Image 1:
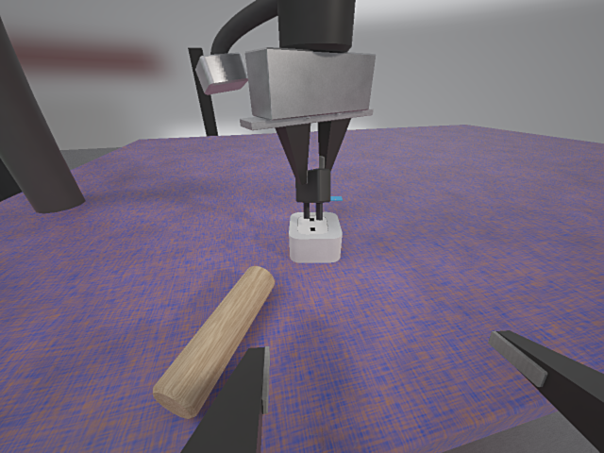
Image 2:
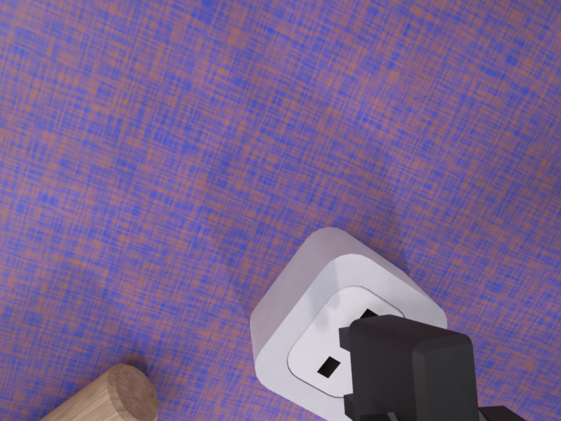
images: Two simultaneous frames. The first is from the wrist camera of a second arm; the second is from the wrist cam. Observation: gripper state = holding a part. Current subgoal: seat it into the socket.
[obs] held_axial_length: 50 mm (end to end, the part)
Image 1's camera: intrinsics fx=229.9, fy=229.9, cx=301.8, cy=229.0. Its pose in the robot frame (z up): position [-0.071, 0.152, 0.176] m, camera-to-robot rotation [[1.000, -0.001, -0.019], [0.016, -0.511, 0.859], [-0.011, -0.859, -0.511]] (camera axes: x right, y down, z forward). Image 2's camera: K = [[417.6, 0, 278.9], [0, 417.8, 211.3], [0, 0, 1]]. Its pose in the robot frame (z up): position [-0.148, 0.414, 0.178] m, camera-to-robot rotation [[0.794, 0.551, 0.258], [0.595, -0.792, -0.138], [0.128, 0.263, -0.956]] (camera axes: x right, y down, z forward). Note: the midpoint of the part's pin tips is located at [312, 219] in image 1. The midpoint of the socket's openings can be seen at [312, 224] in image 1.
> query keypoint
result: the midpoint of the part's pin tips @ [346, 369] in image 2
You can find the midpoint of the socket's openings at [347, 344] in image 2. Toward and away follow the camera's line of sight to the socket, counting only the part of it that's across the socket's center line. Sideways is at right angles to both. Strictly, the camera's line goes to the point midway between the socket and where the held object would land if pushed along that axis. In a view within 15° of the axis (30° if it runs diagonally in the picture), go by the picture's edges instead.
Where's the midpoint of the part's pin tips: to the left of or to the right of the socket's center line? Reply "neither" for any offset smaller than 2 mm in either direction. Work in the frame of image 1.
neither
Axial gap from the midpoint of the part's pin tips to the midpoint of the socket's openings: 8.4 mm
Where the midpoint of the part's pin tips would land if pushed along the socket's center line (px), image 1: [312, 226]
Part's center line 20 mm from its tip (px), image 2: [379, 389]

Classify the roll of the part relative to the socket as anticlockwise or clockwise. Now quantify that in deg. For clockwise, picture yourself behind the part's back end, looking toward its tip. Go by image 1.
35° anticlockwise
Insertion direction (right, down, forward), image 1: [0.01, 0.86, 0.51]
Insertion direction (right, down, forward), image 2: [-0.13, -0.26, 0.96]

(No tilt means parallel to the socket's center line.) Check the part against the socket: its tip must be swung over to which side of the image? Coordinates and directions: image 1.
Left

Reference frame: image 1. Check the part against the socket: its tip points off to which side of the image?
Right
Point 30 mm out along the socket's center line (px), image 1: [312, 198]
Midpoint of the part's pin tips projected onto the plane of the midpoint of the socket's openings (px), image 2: [339, 354]

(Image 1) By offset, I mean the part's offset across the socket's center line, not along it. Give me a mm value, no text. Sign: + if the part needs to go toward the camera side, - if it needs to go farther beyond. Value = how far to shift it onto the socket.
-4.9

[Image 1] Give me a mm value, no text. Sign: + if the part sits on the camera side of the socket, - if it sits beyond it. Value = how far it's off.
4.9
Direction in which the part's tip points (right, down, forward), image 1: [0.02, 0.99, 0.14]

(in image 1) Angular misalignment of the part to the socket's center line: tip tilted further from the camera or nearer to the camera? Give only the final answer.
Nearer

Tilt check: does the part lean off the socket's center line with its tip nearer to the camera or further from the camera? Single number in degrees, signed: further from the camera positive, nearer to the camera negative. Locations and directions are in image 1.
-23
